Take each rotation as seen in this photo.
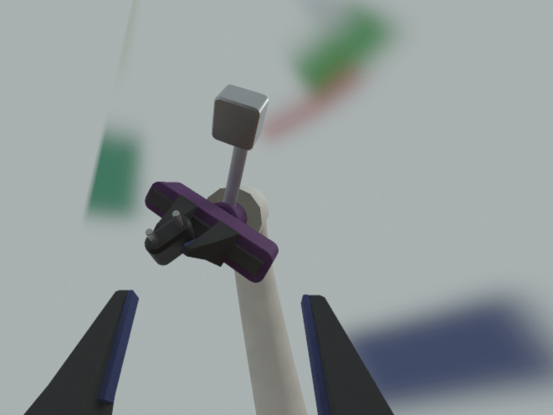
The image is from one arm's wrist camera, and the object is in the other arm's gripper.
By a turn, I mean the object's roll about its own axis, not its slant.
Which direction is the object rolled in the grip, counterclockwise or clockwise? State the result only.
Clockwise
